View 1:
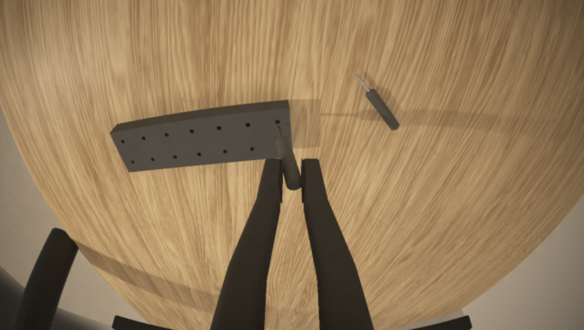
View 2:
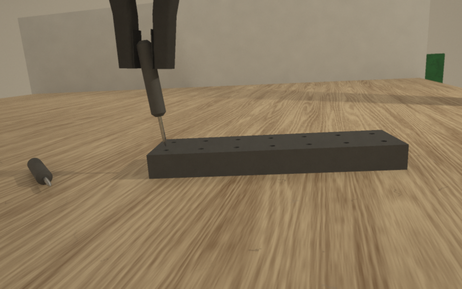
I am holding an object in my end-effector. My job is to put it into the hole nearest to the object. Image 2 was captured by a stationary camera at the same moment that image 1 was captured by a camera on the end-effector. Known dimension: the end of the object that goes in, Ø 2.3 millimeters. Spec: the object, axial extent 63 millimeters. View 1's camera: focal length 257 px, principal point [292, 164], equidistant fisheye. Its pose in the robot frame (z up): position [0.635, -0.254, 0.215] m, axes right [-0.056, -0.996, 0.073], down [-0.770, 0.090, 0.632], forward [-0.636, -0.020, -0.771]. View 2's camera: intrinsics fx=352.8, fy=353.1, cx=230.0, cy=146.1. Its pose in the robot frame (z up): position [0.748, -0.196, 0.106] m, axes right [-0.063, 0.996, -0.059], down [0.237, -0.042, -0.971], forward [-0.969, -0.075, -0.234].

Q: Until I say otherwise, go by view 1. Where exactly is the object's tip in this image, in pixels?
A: [278, 125]

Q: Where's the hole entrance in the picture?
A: [277, 122]

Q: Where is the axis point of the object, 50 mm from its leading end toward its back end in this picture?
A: [290, 171]

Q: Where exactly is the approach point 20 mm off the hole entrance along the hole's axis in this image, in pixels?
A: [278, 137]

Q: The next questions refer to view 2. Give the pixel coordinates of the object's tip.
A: [165, 146]

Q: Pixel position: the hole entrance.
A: [165, 150]

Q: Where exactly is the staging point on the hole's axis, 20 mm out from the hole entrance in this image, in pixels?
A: [162, 117]

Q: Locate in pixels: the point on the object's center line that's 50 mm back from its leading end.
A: [148, 63]

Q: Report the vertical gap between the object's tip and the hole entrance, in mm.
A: 2 mm

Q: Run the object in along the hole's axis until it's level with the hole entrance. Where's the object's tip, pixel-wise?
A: [166, 149]

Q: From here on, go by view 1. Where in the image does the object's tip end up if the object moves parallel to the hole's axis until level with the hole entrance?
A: [278, 124]

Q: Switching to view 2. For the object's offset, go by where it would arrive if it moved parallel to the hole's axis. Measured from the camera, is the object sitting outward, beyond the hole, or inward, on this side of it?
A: Outward

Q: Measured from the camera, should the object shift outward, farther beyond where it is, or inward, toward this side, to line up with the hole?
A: Inward
